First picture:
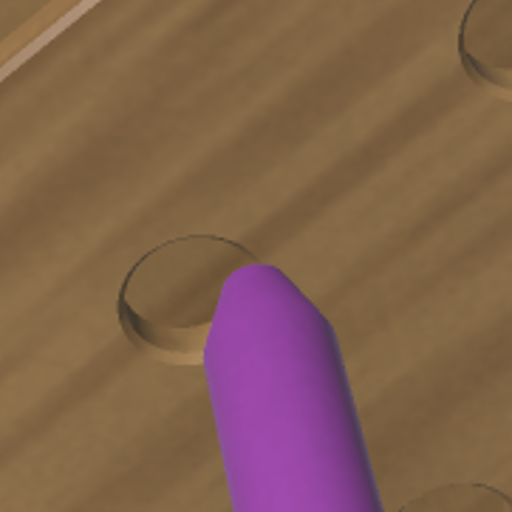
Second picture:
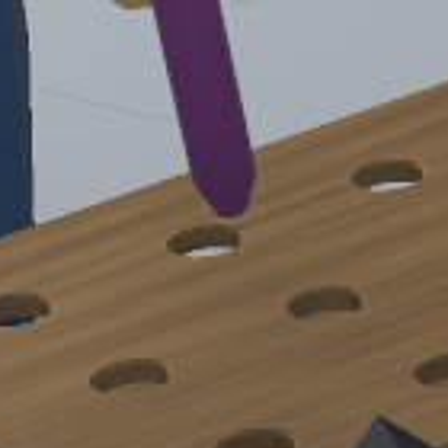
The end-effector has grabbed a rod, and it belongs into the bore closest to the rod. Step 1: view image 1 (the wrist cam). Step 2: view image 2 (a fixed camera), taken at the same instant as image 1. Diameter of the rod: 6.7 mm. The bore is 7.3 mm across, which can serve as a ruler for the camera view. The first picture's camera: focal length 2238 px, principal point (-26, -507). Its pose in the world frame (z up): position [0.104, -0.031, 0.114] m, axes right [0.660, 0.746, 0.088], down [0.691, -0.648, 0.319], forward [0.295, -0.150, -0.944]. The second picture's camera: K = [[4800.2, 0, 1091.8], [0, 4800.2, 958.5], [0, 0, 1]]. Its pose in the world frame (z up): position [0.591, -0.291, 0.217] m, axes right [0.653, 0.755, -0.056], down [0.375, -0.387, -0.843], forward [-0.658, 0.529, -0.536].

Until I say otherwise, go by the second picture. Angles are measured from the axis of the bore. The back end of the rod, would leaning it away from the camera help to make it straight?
Yes

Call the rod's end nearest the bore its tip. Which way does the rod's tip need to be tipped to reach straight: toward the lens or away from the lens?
Toward the lens, by 8°.

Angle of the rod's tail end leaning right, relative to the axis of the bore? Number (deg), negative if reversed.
-3

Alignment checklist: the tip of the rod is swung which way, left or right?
right

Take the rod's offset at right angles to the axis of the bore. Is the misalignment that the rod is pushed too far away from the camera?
Yes

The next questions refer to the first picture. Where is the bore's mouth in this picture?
(194, 301)

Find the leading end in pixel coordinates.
(255, 288)

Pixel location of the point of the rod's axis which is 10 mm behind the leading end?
(293, 452)

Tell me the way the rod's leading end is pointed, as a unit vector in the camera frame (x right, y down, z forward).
[-0.07, -0.45, 0.89]

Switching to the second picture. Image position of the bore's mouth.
(206, 240)

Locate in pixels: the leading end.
(231, 209)

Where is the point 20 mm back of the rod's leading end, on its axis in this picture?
(194, 39)

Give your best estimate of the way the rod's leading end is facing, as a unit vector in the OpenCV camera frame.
[0.07, 0.76, 0.65]

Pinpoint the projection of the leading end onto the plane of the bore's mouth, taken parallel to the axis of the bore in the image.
(235, 229)

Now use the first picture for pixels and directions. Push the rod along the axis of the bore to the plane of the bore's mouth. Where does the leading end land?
(246, 259)
